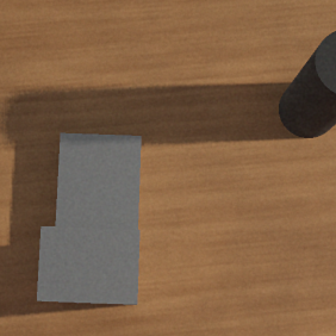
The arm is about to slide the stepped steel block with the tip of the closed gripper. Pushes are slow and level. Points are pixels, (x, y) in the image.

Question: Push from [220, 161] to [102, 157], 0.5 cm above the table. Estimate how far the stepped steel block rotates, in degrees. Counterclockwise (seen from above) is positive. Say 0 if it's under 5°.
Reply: 22
